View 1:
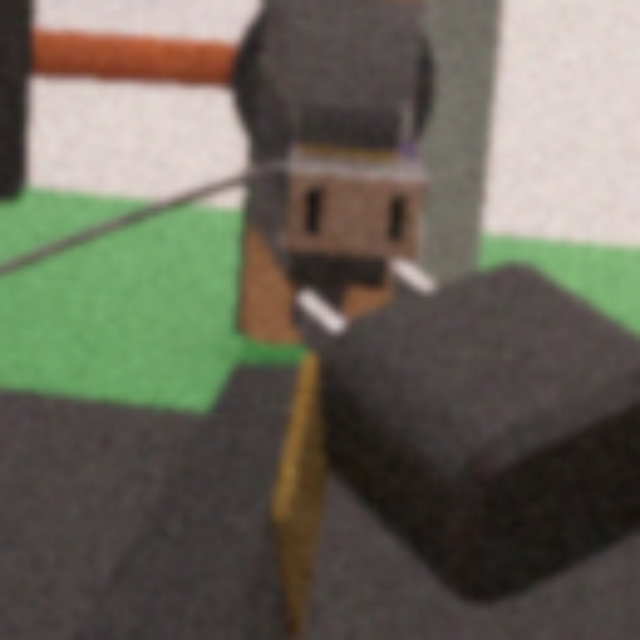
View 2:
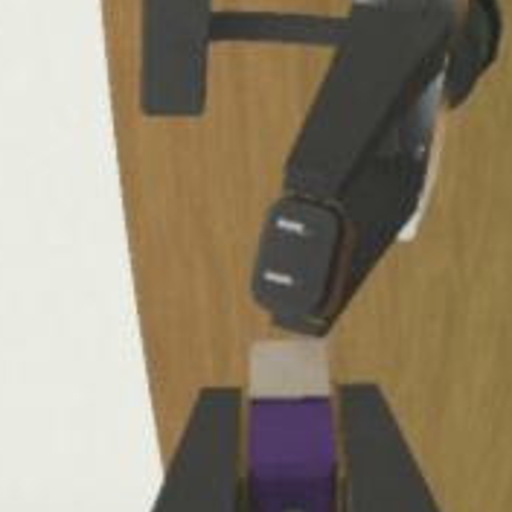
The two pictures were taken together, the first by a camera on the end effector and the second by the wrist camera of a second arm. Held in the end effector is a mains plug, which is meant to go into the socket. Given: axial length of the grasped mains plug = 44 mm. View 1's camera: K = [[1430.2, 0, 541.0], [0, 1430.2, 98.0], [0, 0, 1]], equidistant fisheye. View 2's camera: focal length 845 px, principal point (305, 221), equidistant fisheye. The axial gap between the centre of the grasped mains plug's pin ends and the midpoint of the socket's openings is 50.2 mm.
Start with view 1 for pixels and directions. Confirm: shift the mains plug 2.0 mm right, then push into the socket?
No. Swing the mains plug's back end 30° left and 13° up in the image, pivoting on its leading end. Twist it 12° clockwise, as seen from its back end. Then make that move, and push it straight in.
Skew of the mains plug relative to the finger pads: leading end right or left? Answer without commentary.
left
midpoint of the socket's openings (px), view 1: (355, 215)
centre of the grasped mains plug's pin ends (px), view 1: (349, 300)
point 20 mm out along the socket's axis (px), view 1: (359, 244)
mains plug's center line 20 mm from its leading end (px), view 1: (447, 380)
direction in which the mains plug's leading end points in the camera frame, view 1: [-0.62, -0.32, 0.72]
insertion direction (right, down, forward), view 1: [-0.15, -0.12, 0.98]
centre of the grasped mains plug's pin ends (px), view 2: (285, 251)
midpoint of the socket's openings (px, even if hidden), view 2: (289, 386)
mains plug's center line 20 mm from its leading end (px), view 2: (298, 256)
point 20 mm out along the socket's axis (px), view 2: (287, 328)
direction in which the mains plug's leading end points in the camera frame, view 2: [-0.15, -0.11, -0.98]
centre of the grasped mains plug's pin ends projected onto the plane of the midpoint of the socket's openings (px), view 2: (288, 377)
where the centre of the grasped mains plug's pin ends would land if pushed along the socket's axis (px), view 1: (341, 213)
